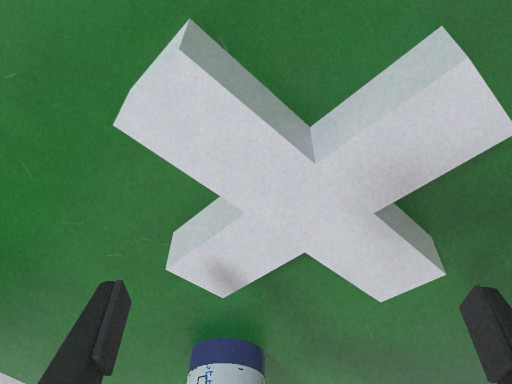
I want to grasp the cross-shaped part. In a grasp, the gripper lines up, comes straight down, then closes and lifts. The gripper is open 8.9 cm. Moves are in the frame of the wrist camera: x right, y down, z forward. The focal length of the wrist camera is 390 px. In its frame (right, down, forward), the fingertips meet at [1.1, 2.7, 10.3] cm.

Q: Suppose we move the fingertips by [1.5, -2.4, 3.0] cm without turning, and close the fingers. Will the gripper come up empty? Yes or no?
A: No

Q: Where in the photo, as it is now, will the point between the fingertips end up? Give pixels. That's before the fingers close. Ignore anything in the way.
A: [331, 199]

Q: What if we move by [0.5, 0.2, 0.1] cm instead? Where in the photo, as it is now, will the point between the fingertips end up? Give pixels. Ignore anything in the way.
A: [316, 299]
